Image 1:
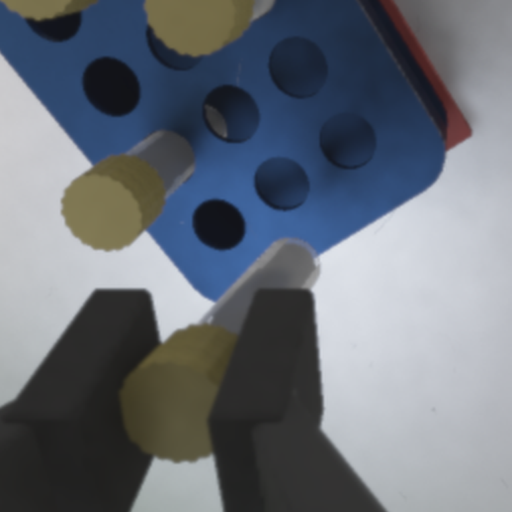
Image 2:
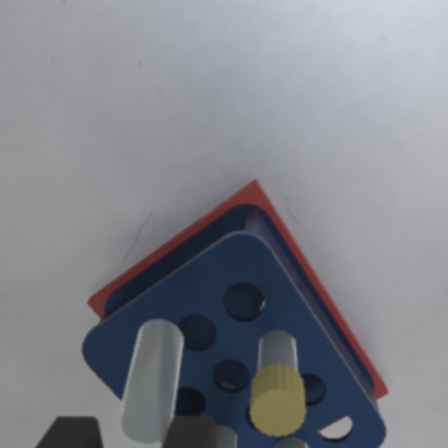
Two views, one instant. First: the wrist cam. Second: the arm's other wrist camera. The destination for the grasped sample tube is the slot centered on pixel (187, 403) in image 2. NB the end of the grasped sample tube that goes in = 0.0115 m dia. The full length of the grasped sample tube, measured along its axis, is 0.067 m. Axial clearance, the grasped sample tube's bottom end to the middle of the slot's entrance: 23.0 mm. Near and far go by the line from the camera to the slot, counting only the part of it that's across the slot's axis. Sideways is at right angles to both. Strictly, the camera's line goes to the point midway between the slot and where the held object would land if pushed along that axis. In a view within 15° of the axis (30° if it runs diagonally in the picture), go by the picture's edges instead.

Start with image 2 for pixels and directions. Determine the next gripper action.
Tilt the grasped sample tube's tail end 4° left and 4° towards the camera, pivoting on its tip. Move the grasped sample tube 12.0 mm right and 31.5 mm away from the camera. Then slide it straight in.
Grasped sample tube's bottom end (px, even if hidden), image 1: (293, 264)
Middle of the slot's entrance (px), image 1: (298, 68)
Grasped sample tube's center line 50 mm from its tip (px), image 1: (216, 360)
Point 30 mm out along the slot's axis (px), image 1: (268, 96)
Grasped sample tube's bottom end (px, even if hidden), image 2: (161, 337)
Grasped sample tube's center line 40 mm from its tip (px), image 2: (142, 434)
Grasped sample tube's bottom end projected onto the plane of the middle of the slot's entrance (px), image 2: (172, 303)
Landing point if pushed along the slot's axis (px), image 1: (311, 226)
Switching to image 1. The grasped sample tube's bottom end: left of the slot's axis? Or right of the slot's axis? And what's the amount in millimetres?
Right, 0.5 mm
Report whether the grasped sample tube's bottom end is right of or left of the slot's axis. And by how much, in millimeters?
Right, 0.5 mm
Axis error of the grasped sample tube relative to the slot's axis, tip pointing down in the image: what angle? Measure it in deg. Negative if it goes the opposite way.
5
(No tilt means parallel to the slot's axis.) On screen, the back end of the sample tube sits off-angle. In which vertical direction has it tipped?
Up
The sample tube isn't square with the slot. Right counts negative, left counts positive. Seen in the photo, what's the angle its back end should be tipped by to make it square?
-2°
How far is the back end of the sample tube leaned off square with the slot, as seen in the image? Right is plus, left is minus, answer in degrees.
-2°
